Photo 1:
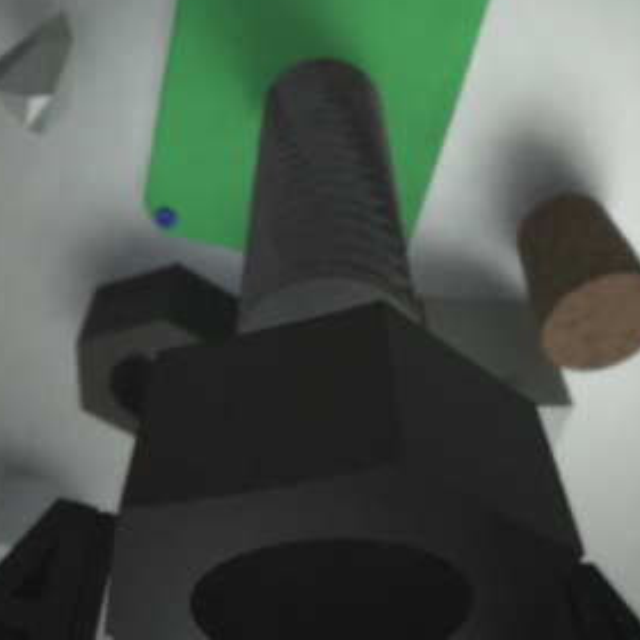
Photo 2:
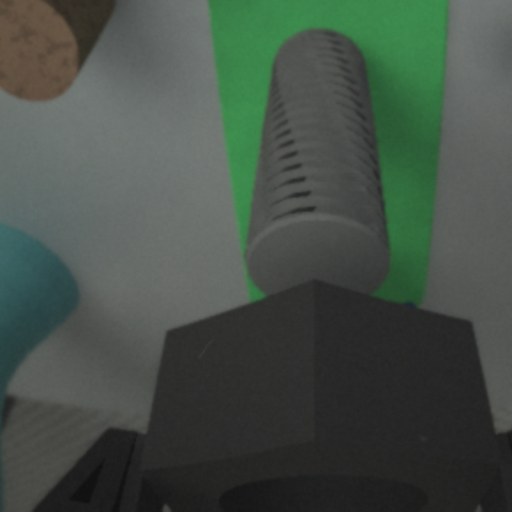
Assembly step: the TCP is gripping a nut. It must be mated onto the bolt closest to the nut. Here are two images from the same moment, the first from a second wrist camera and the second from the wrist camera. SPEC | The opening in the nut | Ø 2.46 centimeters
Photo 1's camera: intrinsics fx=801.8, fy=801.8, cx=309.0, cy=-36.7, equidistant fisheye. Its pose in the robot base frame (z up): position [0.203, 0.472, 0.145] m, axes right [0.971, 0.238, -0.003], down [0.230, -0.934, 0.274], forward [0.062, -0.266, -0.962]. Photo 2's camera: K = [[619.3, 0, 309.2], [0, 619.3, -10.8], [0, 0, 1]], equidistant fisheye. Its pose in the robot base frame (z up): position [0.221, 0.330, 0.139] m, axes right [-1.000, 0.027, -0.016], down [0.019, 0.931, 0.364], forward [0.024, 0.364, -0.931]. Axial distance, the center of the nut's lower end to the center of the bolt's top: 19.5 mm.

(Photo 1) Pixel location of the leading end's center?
[328, 455]

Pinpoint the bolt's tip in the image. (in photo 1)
[328, 343]

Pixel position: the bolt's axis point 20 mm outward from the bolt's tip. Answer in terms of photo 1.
[331, 466]

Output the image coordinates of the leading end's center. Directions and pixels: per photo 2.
[321, 373]

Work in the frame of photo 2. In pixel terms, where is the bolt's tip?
[317, 269]

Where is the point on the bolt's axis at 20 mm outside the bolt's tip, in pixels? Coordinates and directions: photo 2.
[316, 372]

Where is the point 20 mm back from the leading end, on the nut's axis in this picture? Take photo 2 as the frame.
[323, 505]

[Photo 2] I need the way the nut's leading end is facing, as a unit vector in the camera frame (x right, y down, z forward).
[0.00, -0.41, 0.91]

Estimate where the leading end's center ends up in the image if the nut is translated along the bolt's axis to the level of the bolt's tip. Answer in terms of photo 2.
[322, 273]

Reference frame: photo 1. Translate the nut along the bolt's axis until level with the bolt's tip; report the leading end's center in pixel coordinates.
[325, 336]

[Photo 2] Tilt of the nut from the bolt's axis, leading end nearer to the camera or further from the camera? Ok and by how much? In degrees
nearer, 3°

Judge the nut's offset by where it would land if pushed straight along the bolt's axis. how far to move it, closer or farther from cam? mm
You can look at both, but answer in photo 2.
closer, 1.1 mm

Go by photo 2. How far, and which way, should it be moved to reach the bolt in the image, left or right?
0.7 mm left

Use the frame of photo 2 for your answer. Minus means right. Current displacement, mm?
-0.7 mm
